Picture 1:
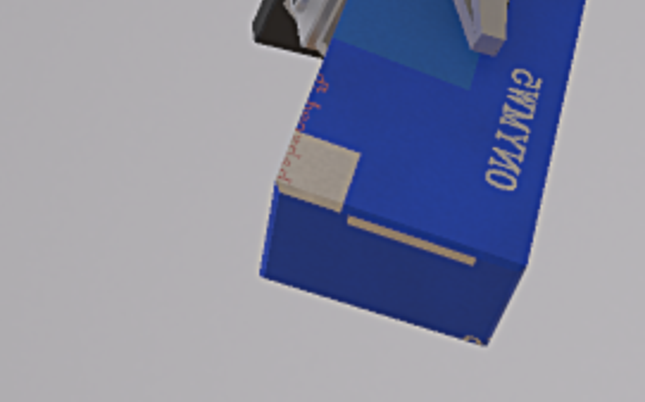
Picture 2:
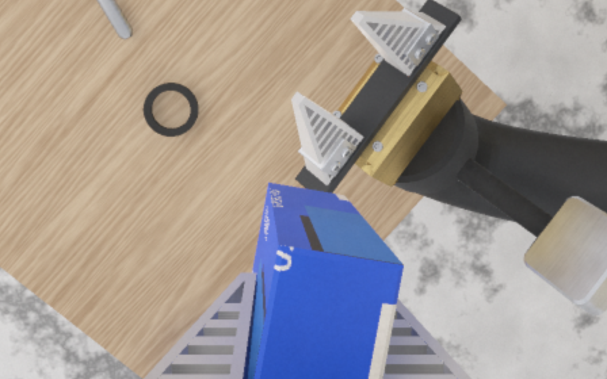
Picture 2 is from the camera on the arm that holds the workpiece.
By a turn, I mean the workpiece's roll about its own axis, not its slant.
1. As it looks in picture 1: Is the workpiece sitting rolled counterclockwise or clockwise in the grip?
Counterclockwise
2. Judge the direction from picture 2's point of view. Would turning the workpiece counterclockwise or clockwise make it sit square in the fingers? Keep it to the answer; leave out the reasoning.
Counterclockwise
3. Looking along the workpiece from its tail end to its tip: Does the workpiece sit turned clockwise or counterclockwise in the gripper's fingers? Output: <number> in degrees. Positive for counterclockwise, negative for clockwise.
-10
